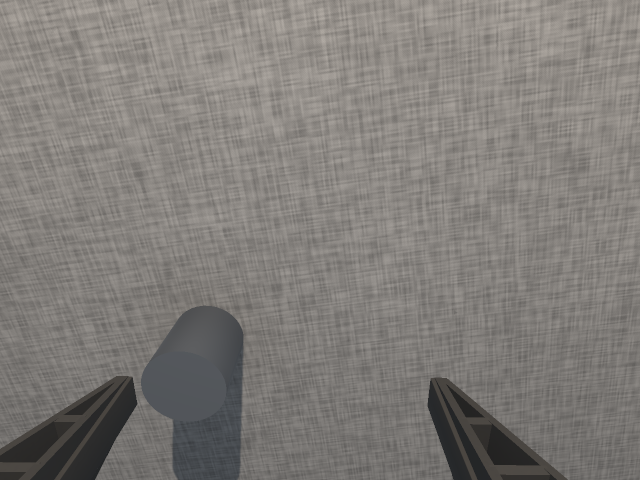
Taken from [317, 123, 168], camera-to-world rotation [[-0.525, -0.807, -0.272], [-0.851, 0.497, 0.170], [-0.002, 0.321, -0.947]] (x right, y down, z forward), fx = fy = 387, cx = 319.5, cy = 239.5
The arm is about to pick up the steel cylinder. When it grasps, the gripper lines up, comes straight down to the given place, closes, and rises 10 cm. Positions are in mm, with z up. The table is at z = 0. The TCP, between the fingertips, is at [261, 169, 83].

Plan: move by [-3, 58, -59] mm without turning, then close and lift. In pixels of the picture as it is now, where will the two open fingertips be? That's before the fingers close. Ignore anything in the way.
[99, 359] and [278, 360]

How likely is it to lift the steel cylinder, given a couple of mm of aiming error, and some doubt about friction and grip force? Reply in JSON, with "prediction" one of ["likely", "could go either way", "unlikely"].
{"prediction": "likely"}

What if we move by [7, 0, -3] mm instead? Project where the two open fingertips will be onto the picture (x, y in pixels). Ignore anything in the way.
[124, 365] and [414, 367]

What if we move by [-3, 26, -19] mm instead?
[105, 390] and [345, 392]

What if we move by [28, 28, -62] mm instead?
[106, 268] and [298, 269]

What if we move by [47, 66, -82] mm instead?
[40, 259] and [210, 260]

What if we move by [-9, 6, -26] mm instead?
[172, 363] and [403, 364]

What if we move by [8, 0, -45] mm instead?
[175, 292] and [387, 293]

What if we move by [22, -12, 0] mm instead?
[115, 308] and [432, 310]
